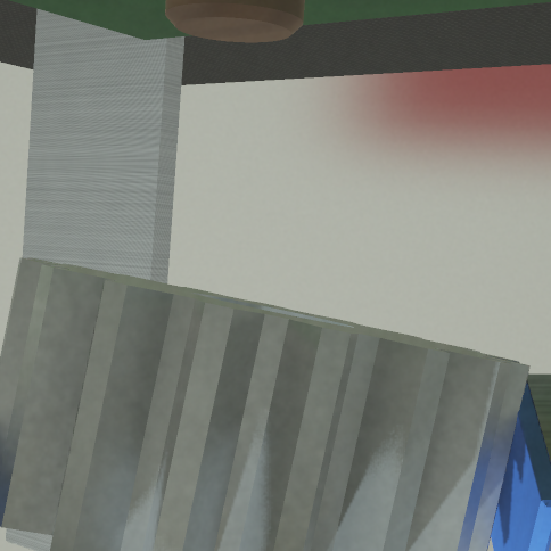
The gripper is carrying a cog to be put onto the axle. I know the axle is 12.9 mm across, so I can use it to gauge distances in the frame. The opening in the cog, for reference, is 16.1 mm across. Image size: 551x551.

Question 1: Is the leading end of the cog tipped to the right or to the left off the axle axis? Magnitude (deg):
Right, 7.8°
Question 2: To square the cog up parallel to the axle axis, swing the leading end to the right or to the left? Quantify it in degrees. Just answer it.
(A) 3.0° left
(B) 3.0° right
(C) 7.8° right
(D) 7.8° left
D
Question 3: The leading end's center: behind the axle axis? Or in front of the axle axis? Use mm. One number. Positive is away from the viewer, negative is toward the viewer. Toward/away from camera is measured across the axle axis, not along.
+3
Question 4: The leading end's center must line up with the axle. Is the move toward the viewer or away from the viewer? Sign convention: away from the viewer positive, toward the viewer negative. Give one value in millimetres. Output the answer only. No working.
-3
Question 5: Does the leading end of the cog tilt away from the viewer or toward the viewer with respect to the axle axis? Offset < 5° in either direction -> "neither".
neither
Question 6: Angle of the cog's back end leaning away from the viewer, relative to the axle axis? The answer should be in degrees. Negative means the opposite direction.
-0.6
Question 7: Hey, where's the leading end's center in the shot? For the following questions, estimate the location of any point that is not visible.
(272, 309)
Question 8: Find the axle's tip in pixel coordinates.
(233, 30)
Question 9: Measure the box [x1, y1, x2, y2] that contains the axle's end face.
[175, 17, 291, 42]
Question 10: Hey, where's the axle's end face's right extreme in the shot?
(291, 34)
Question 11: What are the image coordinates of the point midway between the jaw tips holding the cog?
(243, 425)
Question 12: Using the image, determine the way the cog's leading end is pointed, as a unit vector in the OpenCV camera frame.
[0.21, -0.98, -0.07]
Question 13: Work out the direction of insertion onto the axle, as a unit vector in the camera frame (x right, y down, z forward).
[0.07, -0.99, -0.08]
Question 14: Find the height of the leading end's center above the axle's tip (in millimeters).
26 mm
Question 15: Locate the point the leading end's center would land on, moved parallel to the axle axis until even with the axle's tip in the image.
(293, 40)
